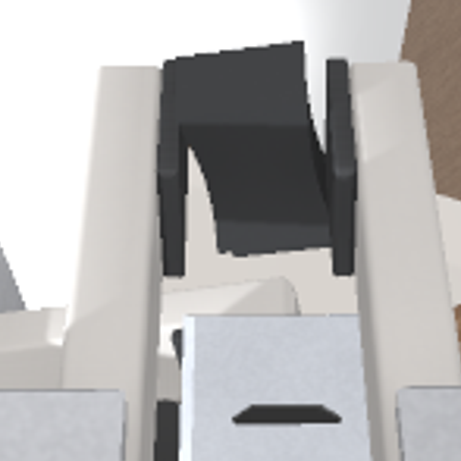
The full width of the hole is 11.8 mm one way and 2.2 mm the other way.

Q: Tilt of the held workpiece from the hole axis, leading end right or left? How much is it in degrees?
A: 9.3 degrees right

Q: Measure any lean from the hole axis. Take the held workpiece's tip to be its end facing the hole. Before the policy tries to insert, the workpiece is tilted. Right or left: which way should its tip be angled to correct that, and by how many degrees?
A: Left, 9.3 degrees

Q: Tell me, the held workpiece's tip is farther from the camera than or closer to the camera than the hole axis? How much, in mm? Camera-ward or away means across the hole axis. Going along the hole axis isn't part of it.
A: 0.3 mm farther

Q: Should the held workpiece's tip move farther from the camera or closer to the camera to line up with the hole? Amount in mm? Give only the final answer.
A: 0.3 mm closer

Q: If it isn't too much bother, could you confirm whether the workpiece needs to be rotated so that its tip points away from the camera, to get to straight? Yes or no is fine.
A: No
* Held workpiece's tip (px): [285, 246]
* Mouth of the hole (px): [286, 414]
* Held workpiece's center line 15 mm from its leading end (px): [260, 153]
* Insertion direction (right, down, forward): [0.04, 0.83, 0.56]
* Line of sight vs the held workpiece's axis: 37.0 degrees
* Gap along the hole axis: 26.9 mm
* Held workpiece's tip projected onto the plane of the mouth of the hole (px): [286, 411]
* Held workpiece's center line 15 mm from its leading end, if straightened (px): [285, 139]
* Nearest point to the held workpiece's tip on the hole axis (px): [286, 248]
